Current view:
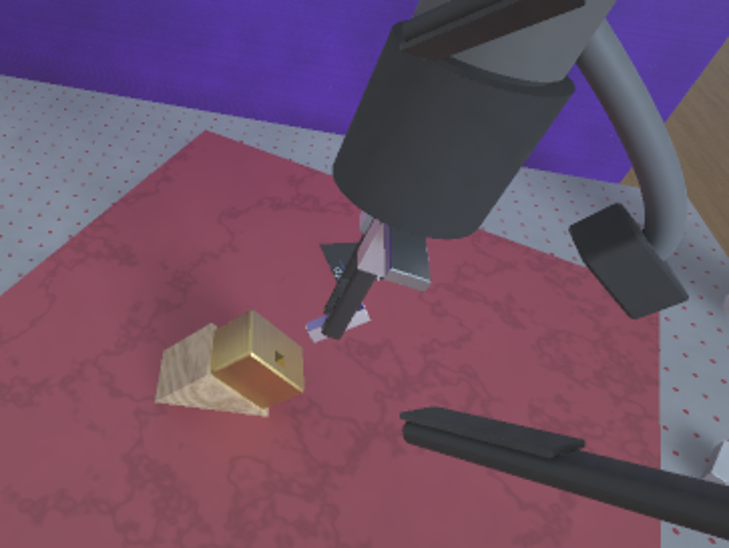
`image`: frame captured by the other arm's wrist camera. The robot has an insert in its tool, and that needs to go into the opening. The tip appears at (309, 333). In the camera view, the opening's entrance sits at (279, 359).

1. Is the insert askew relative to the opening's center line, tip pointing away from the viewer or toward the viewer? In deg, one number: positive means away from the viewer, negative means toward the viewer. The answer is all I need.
-17

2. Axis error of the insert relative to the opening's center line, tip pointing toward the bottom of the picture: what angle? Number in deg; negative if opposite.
-4

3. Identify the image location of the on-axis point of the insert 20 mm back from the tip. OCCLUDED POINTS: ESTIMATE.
(342, 320)

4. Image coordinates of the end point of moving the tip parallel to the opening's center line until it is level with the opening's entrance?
(270, 352)

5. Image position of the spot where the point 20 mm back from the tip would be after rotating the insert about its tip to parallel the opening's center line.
(338, 318)
